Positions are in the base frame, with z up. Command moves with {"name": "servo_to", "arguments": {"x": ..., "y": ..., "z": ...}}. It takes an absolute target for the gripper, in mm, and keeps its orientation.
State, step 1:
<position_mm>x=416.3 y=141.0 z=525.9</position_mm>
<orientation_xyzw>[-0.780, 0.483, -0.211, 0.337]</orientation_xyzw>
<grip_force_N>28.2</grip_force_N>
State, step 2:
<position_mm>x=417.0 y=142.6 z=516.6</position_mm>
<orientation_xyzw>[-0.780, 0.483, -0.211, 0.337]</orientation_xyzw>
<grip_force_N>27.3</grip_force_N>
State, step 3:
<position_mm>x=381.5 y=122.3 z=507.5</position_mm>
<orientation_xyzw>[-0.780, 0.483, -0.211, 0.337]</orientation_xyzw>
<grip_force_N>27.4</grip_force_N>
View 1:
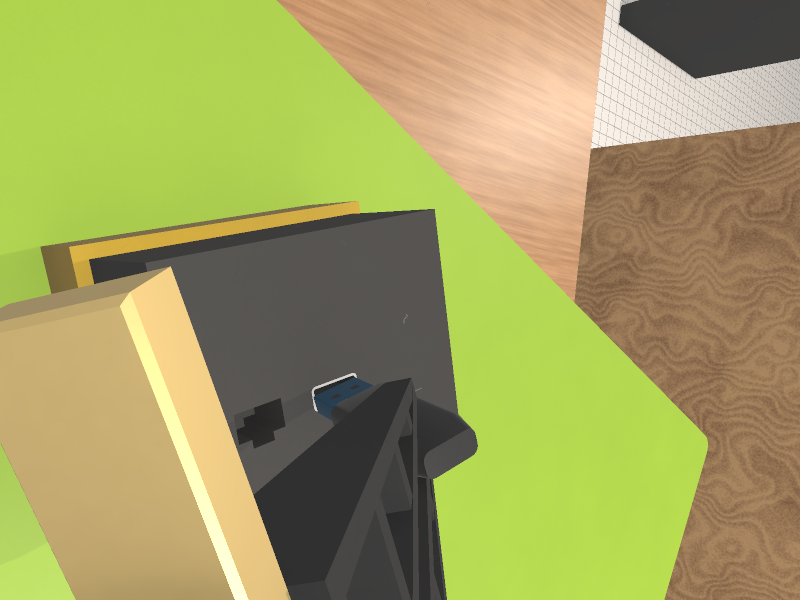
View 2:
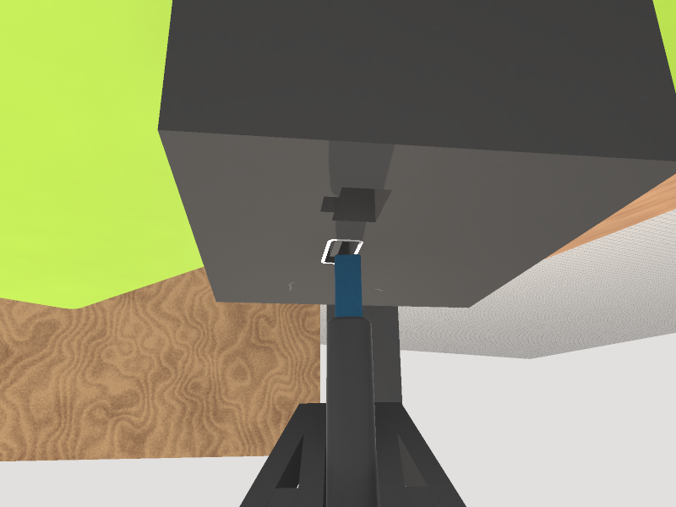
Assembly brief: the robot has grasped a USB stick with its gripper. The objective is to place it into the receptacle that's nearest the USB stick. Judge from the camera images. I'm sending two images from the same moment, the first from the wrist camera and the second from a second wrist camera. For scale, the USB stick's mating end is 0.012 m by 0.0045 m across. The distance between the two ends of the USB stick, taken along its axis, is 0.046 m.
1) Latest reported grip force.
27.4 N
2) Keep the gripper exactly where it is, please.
{"name": "servo_to", "arguments": {"x": 381.5, "y": 122.3, "z": 507.5}}
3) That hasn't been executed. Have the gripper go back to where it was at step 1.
{"name": "servo_to", "arguments": {"x": 416.3, "y": 141.0, "z": 525.9}}
